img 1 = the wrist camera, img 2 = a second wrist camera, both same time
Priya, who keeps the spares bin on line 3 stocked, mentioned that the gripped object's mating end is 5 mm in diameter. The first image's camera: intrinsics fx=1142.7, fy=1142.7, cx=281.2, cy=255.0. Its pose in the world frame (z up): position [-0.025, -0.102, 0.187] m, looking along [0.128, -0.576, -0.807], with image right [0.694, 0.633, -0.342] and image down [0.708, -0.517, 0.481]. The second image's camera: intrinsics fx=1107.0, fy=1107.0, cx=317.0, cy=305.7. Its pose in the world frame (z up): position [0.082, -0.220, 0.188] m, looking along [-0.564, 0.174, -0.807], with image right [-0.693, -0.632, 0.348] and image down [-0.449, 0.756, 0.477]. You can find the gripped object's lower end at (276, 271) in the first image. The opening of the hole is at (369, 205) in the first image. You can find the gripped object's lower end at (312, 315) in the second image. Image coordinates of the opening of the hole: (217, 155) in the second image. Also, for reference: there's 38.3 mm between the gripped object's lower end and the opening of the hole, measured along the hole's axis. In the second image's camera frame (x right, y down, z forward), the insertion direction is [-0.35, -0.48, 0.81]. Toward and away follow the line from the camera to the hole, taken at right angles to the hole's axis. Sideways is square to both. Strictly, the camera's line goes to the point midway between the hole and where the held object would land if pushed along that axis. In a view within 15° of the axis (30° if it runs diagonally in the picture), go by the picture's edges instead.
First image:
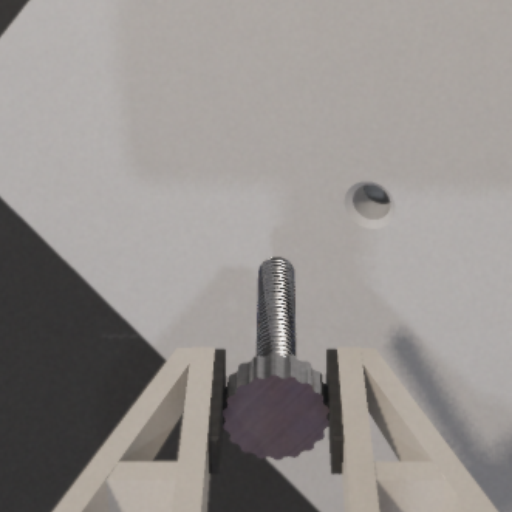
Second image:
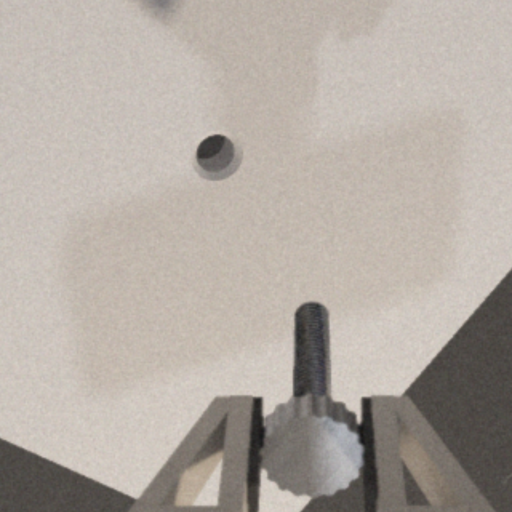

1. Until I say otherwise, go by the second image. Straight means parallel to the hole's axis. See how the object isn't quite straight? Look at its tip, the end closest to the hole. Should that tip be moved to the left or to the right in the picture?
Left
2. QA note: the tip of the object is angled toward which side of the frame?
Right
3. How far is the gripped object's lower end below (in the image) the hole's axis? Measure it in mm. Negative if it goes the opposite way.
8.9
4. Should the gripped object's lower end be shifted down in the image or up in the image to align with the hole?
Up
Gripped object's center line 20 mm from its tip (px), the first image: (276, 358)
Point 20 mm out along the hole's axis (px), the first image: (332, 264)
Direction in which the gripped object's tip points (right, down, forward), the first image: [0.00, -0.51, 0.86]
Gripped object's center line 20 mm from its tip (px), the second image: (312, 399)
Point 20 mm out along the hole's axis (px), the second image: (254, 205)
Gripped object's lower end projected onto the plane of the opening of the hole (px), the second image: (232, 204)
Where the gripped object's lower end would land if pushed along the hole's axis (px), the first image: (358, 154)
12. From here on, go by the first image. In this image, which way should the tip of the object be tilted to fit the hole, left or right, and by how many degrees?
Right, 18 degrees
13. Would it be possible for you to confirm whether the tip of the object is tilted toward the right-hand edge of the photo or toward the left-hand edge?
It is tilted toward the left-hand edge.
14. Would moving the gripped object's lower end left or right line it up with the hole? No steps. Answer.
Right
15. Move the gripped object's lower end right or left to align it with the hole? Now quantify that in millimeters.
Right, 6.1 mm
